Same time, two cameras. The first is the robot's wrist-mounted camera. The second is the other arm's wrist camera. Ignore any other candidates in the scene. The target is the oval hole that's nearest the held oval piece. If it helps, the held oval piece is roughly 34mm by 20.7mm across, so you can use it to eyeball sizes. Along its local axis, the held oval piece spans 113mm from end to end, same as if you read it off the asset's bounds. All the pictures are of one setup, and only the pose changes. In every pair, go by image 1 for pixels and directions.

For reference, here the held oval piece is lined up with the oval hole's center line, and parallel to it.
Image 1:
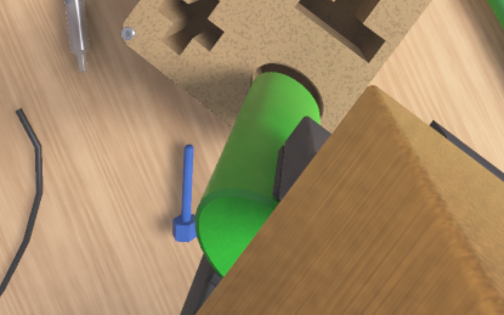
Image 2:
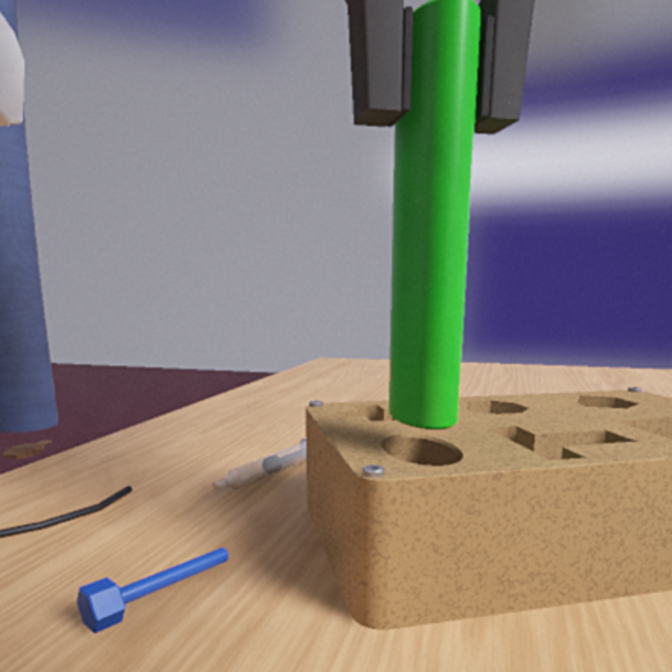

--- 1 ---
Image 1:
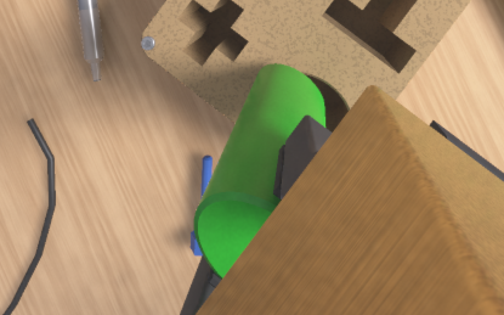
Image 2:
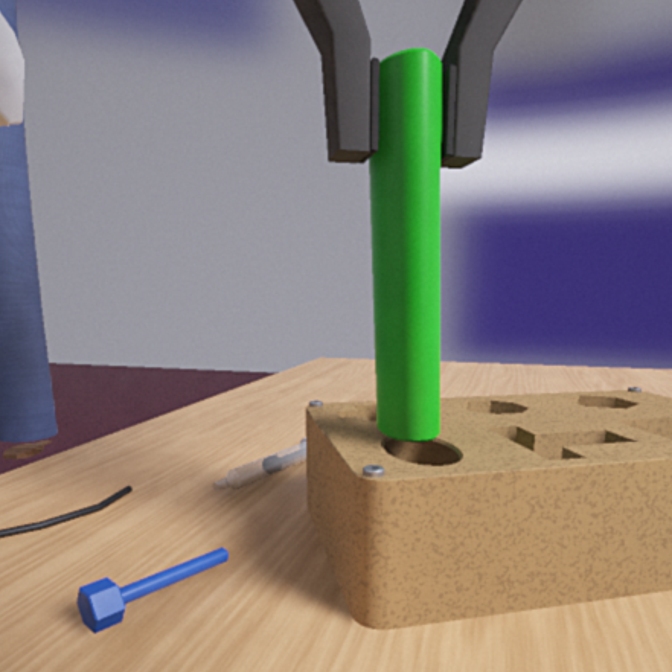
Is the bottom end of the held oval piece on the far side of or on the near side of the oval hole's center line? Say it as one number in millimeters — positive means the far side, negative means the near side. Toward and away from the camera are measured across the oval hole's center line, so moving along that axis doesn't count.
-7
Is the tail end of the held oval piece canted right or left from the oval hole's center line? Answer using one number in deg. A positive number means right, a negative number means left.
-1.8
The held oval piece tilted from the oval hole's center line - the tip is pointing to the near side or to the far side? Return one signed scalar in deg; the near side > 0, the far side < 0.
1.9
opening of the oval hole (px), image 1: (313, 106)
